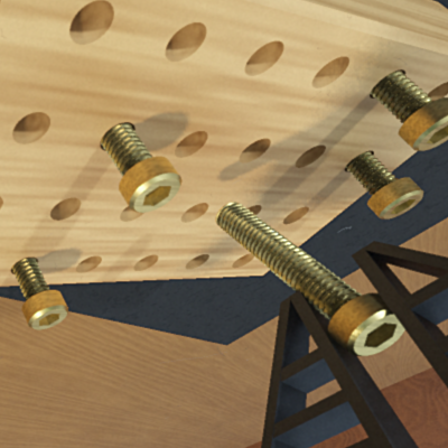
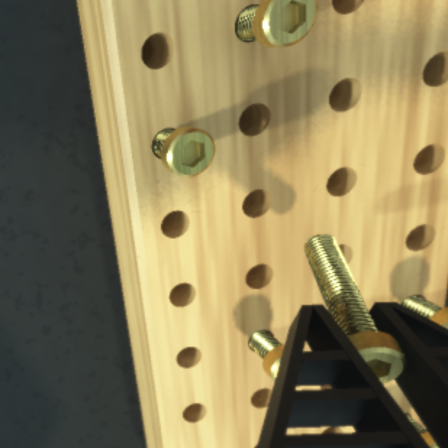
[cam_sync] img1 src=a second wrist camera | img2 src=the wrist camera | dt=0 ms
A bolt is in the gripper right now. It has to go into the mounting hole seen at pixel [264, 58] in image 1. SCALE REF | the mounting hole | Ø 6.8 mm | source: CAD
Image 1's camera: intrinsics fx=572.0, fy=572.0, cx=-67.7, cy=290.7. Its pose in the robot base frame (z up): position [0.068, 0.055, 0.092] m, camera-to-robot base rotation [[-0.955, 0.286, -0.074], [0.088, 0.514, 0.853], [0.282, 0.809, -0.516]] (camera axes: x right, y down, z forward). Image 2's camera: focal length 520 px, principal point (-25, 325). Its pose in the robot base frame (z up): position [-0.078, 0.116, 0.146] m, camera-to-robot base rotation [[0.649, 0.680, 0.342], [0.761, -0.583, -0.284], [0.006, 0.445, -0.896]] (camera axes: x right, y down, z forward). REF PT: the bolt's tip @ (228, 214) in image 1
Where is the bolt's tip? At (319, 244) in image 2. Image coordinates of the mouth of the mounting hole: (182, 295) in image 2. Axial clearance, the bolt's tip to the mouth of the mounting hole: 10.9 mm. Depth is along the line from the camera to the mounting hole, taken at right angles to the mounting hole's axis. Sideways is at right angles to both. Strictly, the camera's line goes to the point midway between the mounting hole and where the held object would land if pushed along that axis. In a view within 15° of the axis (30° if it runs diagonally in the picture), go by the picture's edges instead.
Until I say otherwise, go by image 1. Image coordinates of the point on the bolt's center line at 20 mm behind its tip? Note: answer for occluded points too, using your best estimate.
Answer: (296, 268)
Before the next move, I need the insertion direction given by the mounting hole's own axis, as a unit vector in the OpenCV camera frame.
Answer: [-0.28, -0.81, 0.52]
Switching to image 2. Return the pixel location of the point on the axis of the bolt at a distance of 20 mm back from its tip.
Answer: (343, 301)
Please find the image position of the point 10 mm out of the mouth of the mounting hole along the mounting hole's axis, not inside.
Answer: (198, 311)
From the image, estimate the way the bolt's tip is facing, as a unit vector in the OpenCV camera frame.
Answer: [0.24, -0.66, 0.71]
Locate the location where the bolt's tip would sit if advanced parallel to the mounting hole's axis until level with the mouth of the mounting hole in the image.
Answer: (291, 230)
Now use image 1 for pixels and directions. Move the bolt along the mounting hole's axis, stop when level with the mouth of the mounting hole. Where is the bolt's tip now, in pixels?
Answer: (200, 176)
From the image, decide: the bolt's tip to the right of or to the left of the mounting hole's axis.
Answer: Left
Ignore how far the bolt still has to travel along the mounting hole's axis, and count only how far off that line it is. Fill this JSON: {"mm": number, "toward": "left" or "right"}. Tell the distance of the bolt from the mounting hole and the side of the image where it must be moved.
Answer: {"mm": 20.4, "toward": "right"}
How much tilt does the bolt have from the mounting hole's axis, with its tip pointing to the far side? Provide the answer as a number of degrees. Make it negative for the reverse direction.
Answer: 18
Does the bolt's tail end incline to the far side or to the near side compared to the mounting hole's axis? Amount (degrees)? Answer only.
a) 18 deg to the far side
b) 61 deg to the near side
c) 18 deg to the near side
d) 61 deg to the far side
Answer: c
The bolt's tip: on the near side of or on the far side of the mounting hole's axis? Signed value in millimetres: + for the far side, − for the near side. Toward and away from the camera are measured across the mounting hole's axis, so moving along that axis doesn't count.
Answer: 19.9
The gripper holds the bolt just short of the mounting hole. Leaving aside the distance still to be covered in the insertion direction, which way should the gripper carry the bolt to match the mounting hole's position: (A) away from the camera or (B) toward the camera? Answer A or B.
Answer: B
